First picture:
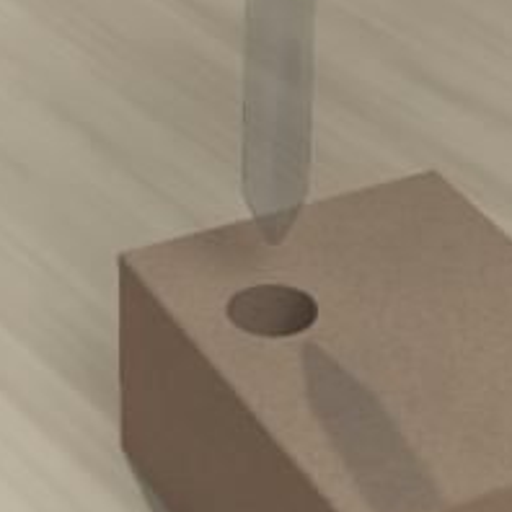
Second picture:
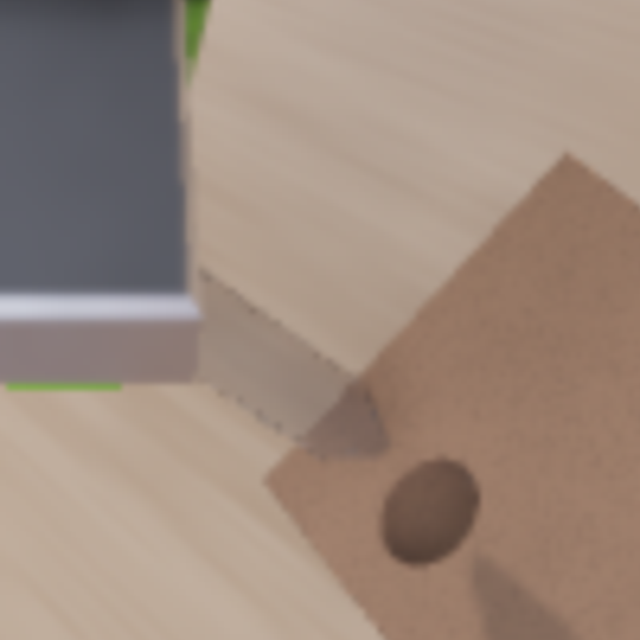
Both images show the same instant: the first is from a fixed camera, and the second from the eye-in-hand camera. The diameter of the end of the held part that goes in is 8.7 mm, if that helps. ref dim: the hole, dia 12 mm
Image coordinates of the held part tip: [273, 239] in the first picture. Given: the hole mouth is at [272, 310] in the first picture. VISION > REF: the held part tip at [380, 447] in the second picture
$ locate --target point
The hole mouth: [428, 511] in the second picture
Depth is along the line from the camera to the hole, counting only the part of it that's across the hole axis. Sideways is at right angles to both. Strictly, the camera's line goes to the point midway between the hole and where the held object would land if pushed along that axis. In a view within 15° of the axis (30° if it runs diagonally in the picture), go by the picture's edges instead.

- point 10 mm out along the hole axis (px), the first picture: [273, 244]
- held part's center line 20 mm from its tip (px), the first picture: [277, 107]
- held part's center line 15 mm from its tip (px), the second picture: [293, 388]
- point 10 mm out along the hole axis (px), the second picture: [373, 473]
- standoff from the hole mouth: 8 mm
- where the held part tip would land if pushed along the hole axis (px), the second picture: [424, 478]
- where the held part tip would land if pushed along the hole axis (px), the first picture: [272, 292]
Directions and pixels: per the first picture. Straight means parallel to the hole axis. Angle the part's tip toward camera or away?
toward
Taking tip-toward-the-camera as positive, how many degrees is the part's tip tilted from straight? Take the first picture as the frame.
-1.9 degrees
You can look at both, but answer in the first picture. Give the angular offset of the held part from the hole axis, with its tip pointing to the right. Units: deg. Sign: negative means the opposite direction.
-0.5
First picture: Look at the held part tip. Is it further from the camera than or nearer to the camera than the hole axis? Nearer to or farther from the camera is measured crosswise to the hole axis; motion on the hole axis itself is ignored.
further
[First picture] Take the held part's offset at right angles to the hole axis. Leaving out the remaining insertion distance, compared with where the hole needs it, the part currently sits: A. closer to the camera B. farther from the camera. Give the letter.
B
